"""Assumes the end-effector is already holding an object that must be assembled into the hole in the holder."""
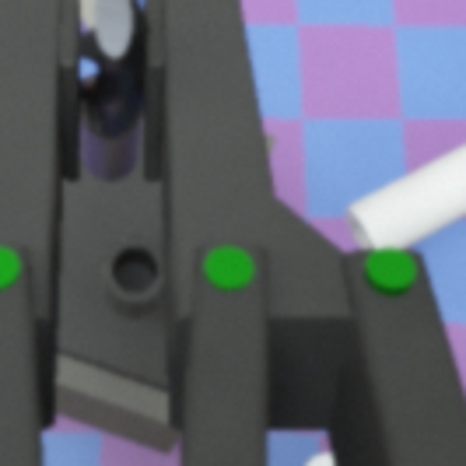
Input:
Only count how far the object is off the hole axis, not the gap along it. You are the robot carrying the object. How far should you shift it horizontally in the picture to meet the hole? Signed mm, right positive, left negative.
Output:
+5.3 mm
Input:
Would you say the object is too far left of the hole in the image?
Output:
Yes
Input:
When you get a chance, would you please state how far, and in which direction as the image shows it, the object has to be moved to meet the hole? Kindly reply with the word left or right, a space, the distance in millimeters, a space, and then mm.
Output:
right 5.3 mm
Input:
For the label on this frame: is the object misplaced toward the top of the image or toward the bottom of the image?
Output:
Top
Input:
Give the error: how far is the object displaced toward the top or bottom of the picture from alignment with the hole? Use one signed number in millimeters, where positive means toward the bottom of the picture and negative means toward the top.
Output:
-2.2 mm
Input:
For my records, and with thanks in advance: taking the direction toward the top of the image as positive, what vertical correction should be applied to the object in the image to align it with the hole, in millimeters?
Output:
-2.2 mm
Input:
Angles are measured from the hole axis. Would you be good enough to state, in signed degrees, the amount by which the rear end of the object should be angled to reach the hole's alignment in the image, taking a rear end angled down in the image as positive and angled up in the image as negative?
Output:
-4°
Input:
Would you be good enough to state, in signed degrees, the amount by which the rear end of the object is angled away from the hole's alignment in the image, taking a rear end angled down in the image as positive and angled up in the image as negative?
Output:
+4°
